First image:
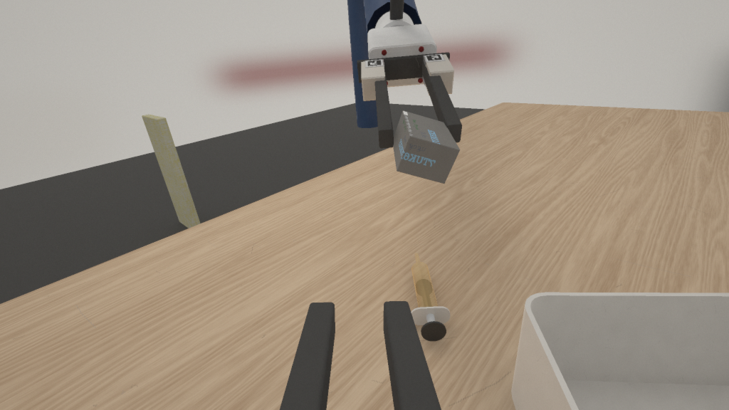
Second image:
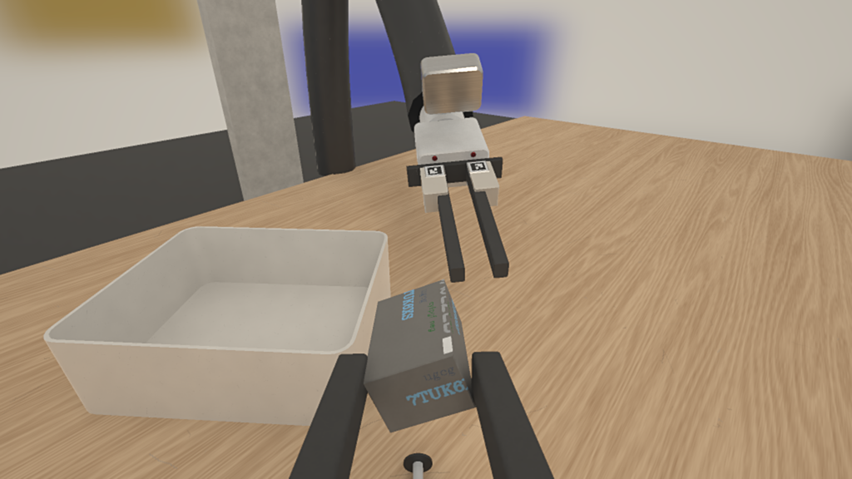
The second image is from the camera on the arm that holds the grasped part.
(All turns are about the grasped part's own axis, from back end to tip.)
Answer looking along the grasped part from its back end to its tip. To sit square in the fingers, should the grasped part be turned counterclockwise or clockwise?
clockwise
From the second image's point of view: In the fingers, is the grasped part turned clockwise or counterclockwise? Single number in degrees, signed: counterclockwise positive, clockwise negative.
21
